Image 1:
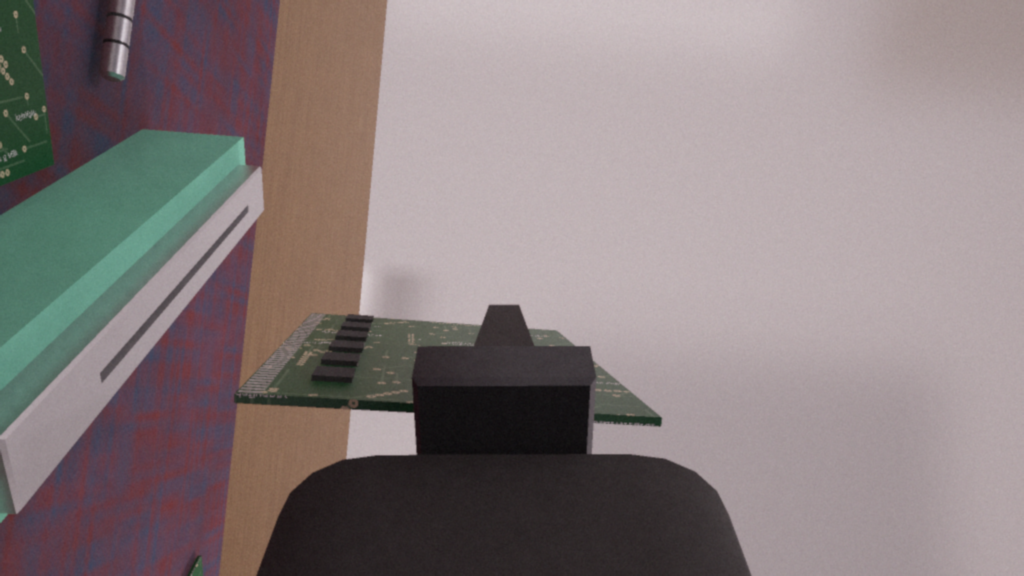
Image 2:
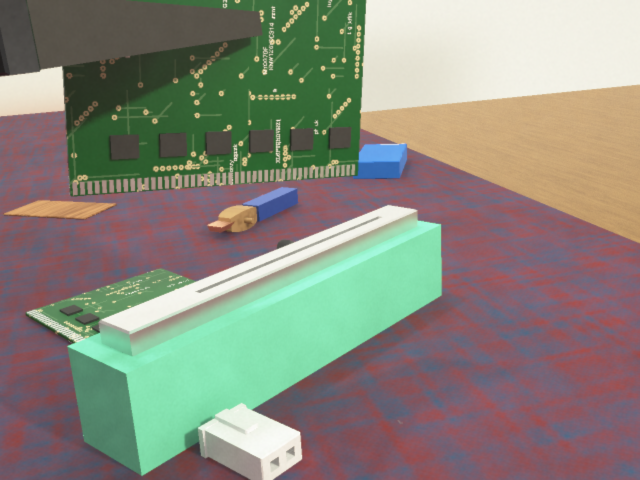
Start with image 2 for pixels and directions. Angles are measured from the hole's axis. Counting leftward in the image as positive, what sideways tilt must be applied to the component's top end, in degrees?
5°
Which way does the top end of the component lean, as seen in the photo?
Right
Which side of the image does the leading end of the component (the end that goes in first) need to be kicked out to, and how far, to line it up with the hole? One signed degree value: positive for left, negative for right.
-5°
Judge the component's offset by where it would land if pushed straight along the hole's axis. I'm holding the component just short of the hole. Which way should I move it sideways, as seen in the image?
Right.
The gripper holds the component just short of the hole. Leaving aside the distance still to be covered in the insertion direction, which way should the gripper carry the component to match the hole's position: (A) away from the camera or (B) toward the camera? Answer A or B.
A
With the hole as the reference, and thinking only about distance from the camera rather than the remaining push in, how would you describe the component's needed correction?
Further from the camera
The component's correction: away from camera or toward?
Away from the camera.
